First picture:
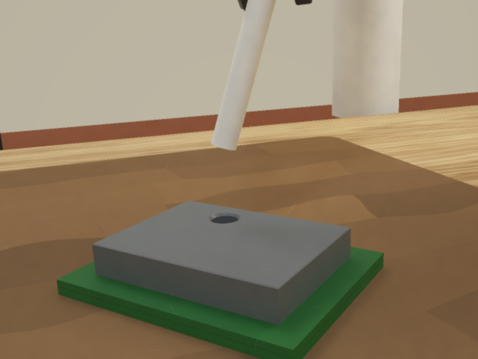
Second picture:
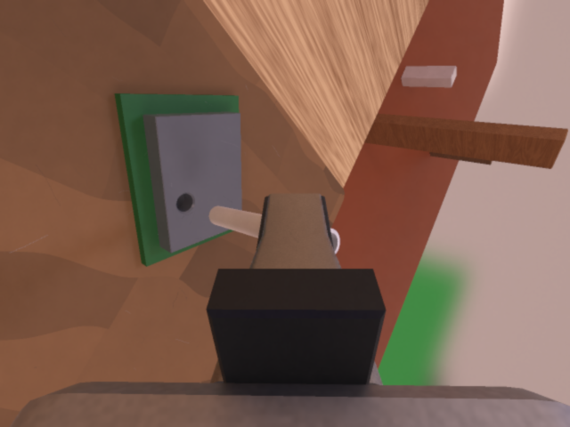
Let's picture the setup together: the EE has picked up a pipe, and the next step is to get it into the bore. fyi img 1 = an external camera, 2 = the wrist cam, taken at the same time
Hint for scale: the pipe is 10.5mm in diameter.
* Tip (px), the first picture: (223, 146)
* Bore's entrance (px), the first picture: (224, 218)
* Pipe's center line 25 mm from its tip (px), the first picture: (239, 86)
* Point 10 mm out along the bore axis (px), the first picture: (223, 195)
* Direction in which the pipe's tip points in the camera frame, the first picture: [-0.26, 0.94, 0.20]
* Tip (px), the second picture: (217, 215)
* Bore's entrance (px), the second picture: (185, 203)
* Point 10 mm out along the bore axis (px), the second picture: (195, 207)
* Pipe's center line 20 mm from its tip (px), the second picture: (235, 220)
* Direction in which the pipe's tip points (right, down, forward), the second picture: [-0.61, -0.11, 0.78]
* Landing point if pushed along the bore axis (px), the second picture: (185, 201)
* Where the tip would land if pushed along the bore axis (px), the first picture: (226, 218)
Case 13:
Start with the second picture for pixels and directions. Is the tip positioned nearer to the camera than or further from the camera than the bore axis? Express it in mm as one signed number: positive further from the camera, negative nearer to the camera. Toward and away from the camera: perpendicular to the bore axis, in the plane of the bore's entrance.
-1
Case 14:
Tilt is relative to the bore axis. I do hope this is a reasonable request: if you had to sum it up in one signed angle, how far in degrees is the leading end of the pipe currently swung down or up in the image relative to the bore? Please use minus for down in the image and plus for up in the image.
-4°
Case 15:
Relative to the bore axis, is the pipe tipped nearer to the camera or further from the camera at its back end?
Nearer
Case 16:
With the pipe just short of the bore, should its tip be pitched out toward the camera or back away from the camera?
Out toward the camera
